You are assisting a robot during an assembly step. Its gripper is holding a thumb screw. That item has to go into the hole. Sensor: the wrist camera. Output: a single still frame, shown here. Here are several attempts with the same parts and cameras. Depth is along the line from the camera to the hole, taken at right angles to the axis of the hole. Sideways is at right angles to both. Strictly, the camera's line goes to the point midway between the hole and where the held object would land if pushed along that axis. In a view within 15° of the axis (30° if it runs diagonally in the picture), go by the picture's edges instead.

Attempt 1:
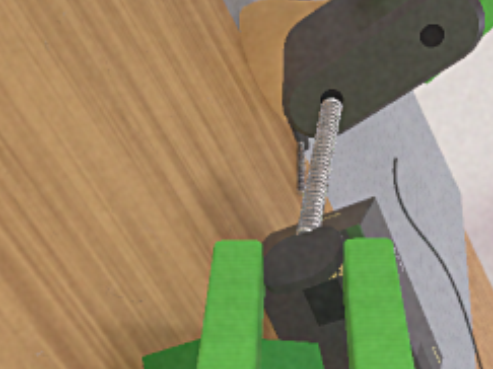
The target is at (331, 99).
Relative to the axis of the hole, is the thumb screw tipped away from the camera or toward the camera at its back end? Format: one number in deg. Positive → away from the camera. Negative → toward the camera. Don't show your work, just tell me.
12

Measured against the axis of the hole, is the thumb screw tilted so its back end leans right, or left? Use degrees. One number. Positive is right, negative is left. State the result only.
-10

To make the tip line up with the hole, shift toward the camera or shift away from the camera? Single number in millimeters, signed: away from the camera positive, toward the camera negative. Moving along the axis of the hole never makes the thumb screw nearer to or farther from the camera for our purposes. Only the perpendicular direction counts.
2.8

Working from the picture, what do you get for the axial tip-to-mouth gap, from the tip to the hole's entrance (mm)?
8.4 mm

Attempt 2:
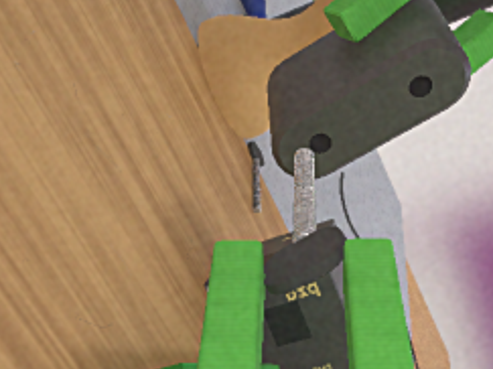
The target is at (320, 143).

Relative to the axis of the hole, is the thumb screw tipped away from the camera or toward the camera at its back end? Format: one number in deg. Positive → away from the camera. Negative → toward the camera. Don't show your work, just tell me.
-5

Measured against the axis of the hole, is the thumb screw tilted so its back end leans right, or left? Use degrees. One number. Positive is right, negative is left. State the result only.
-3

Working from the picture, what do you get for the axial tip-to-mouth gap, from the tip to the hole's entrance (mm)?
5.0 mm

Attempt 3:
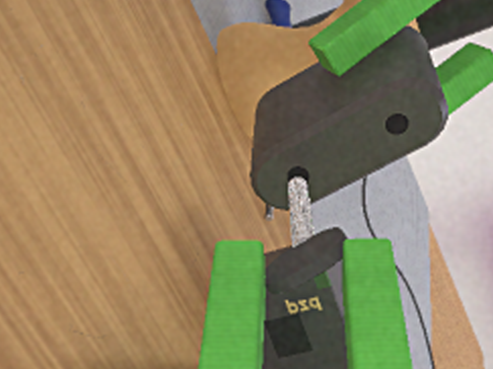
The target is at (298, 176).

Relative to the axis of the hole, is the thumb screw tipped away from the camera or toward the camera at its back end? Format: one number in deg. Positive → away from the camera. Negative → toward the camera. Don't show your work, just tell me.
-14

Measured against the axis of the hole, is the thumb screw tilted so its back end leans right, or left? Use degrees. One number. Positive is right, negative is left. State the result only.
2

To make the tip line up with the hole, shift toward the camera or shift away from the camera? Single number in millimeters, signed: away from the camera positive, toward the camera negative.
0.1

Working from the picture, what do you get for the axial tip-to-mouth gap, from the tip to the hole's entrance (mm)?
3.8 mm

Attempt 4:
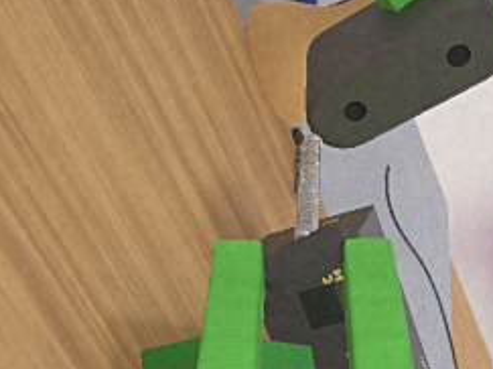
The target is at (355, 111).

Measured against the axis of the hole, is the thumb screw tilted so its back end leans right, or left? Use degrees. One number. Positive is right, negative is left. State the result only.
-2

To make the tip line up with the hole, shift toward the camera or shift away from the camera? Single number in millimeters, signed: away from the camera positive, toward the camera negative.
-1.9

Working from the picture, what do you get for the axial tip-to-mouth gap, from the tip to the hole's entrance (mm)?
8.5 mm

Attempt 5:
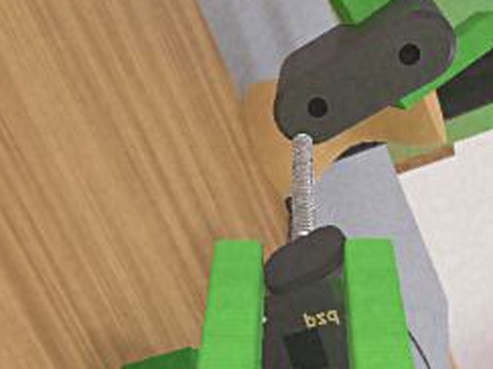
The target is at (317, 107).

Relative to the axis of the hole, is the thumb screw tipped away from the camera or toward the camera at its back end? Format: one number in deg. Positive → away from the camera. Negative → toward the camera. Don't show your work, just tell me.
9

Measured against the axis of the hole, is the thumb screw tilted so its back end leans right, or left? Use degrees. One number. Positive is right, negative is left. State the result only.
2

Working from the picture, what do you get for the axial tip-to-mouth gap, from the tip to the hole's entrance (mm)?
23.2 mm

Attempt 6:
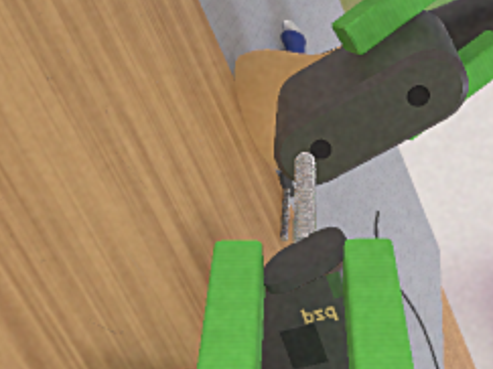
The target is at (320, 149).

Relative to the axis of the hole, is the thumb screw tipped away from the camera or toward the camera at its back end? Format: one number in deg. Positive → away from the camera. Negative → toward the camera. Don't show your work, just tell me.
-2

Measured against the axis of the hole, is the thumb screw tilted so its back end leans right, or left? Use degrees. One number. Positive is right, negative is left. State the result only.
0

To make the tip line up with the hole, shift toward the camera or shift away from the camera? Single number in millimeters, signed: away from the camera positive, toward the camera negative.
2.0

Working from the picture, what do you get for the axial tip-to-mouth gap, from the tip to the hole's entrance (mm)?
9.4 mm

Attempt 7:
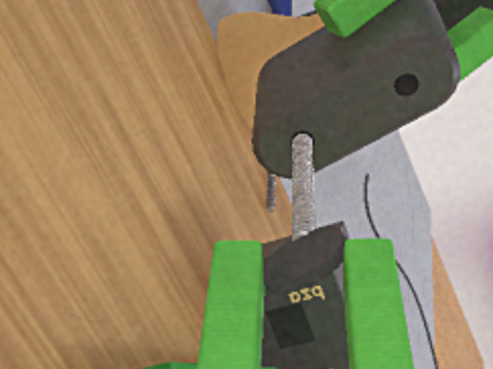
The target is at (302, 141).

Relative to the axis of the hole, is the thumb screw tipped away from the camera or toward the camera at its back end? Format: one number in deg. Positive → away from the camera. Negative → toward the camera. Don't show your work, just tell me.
0

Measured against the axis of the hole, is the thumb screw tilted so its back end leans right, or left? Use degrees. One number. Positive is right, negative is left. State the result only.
0

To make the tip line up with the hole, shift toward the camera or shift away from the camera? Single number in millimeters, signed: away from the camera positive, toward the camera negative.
0.0

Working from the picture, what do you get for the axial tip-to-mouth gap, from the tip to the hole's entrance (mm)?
0.1 mm

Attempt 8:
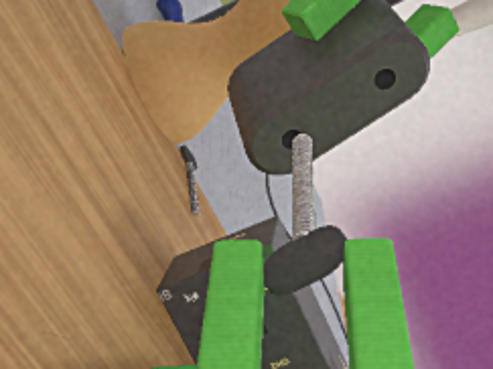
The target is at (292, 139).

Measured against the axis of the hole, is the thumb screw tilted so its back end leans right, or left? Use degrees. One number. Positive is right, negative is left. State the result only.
-10

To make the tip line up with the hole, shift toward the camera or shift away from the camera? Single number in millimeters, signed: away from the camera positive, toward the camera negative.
5.0

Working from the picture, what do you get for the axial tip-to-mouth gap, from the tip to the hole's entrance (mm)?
11.2 mm
